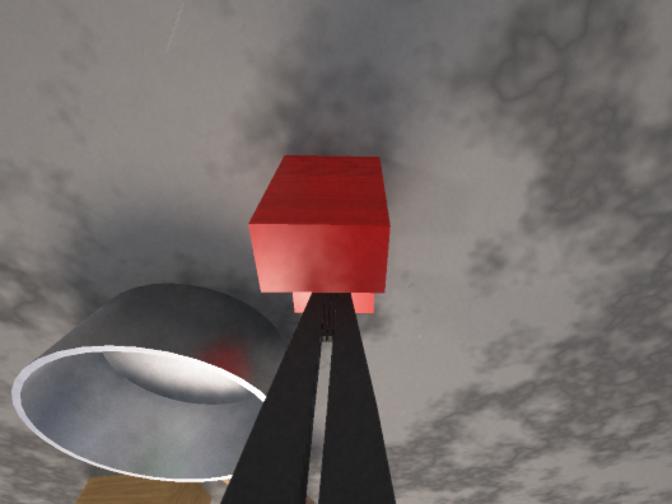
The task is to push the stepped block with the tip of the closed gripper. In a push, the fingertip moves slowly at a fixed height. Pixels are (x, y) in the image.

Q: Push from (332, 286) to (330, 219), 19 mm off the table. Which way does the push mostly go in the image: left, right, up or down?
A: up

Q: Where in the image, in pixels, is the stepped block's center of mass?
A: (330, 235)

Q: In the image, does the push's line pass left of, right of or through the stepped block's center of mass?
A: Through it

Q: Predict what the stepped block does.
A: It slides along with almost no turn.
